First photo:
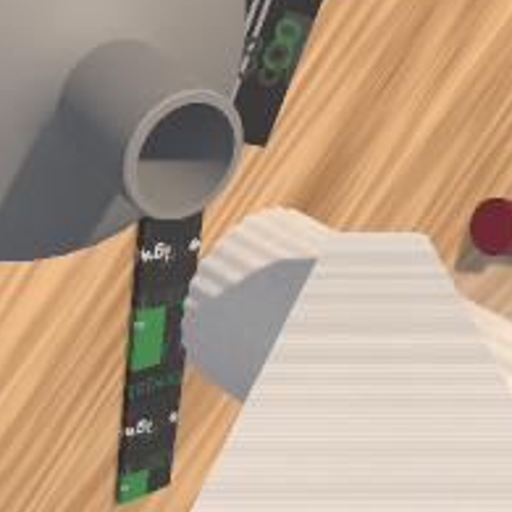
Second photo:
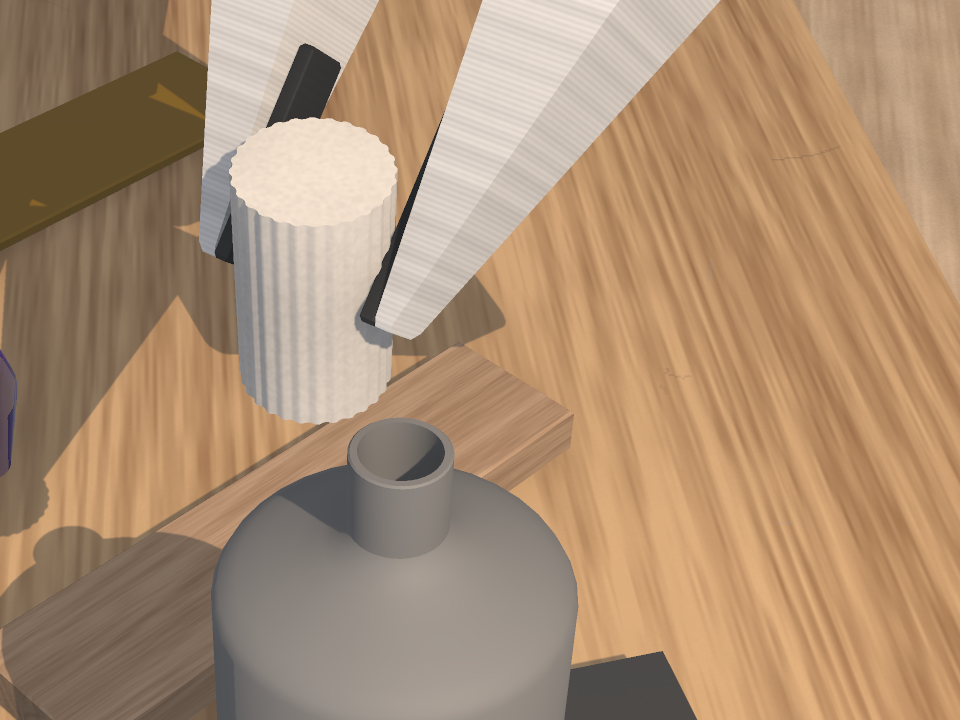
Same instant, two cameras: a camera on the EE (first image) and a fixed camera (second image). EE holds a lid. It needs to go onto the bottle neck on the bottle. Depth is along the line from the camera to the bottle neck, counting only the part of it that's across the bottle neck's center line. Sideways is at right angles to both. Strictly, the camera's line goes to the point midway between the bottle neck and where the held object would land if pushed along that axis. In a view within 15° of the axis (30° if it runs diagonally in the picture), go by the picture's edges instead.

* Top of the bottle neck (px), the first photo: (187, 158)
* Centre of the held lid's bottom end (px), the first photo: (255, 297)
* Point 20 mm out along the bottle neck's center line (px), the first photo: (326, 266)
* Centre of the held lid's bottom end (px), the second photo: (315, 367)
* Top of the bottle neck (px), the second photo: (401, 451)
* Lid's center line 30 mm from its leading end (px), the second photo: (313, 177)
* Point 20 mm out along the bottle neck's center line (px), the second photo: (406, 319)
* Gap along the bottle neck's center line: 7.7 mm
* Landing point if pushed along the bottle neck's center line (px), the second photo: (315, 416)
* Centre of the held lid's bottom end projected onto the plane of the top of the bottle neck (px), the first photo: (208, 257)

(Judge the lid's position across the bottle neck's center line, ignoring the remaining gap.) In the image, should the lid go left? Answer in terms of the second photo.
No

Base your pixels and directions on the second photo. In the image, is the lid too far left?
Yes

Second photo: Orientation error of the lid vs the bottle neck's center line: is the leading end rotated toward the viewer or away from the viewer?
Away

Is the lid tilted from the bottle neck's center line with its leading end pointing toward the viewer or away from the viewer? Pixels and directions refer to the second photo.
Away

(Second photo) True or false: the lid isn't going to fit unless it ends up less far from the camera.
True

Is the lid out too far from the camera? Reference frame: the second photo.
Yes
